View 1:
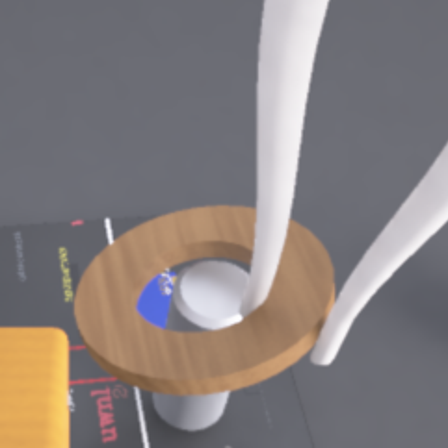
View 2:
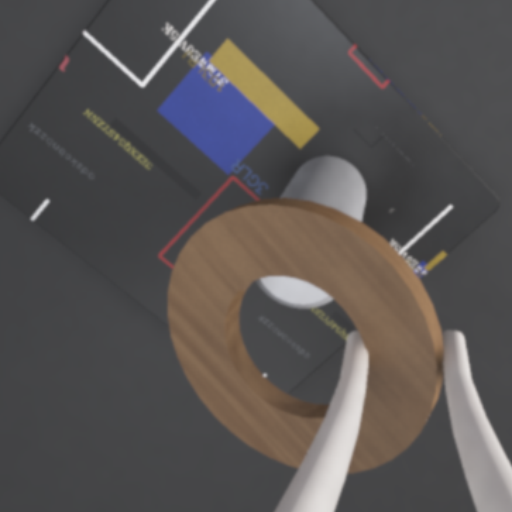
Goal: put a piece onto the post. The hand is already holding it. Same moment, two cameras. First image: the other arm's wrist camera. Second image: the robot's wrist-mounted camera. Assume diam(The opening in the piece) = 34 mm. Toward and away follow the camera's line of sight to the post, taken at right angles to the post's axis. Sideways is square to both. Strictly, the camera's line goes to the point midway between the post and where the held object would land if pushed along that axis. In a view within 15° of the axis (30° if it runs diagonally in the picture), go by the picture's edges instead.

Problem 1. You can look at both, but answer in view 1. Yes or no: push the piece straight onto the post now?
No. Tilt the piece's rear end 17.6° right and 8.1° toward the camera, pivoting on its leading end. Shift the piece 13 mm away from the camera. Then guide it straight on.
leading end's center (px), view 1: (203, 300)
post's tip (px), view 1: (216, 289)
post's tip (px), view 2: (299, 265)
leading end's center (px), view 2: (305, 338)
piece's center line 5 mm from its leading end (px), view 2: (294, 348)
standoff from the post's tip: 11 mm
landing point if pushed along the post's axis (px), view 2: (312, 316)
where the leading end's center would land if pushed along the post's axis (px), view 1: (197, 324)
